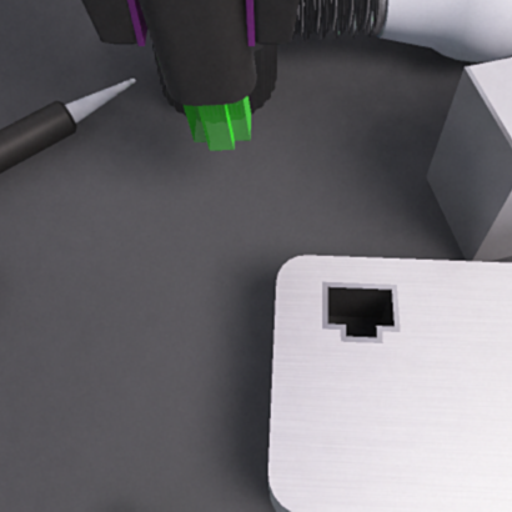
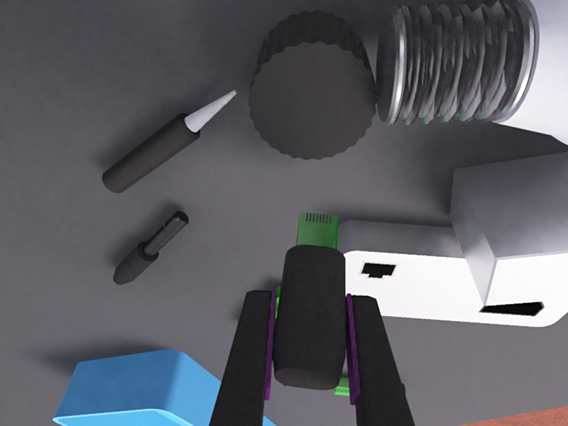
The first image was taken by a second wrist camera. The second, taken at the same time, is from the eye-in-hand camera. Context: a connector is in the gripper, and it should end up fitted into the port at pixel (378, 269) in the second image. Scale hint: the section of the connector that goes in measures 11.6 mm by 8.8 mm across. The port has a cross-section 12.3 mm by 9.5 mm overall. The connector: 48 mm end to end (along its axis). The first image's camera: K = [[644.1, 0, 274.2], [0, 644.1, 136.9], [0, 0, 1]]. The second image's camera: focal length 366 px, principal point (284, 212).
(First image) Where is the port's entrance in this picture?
(360, 306)

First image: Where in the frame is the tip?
(223, 129)

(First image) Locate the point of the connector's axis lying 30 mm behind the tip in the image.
(199, 24)

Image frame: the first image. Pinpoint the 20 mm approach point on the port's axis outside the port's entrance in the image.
(373, 259)

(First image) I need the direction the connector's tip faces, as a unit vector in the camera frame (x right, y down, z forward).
[0.07, 0.59, 0.81]

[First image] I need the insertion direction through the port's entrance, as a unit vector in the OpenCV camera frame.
[0.00, 0.59, 0.81]

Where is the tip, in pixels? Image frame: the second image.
(318, 220)

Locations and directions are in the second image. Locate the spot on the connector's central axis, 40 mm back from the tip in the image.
(309, 342)

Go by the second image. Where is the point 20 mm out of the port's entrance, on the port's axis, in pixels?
(386, 314)

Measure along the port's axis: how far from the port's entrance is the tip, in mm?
9 mm

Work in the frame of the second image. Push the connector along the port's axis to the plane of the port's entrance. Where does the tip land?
(317, 201)

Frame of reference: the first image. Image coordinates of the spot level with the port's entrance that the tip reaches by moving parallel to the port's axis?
(225, 153)

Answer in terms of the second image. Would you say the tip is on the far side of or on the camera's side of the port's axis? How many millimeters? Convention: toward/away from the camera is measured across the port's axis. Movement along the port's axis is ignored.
camera's side, 40 mm

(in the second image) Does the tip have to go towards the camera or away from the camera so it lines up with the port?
away

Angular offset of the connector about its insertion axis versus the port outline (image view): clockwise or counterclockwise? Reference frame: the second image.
counterclockwise

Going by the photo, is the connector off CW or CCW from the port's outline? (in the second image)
It's off 2° CCW.

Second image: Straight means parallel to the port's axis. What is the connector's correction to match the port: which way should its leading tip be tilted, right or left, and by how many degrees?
Left, 4 degrees

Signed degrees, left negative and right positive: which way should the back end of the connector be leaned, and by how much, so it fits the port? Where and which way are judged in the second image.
+4°

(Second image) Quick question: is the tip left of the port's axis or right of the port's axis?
left

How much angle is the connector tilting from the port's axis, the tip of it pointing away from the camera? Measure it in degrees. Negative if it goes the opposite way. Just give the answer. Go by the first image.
0
